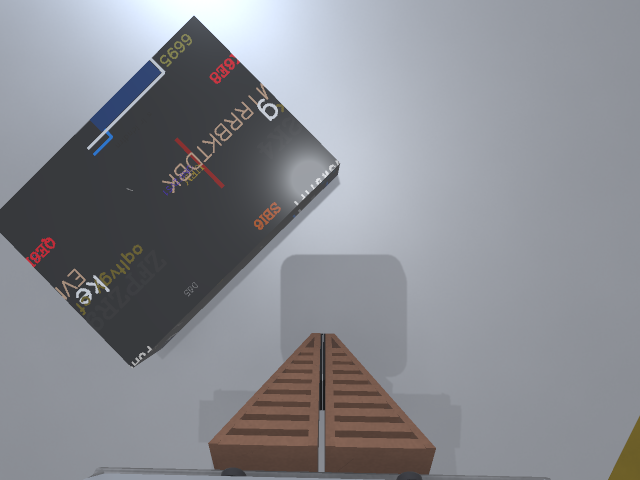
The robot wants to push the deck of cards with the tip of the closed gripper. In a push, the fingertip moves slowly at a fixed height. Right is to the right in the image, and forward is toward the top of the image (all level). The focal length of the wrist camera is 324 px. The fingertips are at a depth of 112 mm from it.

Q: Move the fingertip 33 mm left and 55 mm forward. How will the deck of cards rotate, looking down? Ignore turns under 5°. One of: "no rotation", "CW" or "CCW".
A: CCW

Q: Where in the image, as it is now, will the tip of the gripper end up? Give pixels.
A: (229, 191)

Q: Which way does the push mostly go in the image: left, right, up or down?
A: up
